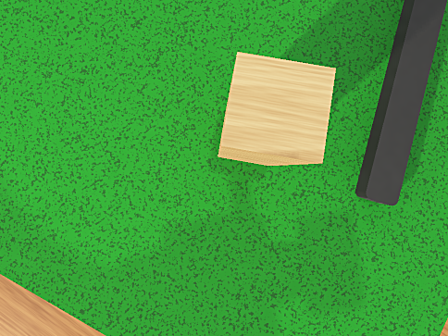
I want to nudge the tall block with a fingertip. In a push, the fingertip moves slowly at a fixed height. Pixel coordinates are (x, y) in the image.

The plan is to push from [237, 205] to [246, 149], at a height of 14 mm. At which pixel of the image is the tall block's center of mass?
[258, 126]

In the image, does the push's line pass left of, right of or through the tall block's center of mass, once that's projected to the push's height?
Through it

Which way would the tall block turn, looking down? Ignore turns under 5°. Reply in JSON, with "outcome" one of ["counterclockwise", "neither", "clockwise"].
{"outcome": "neither"}
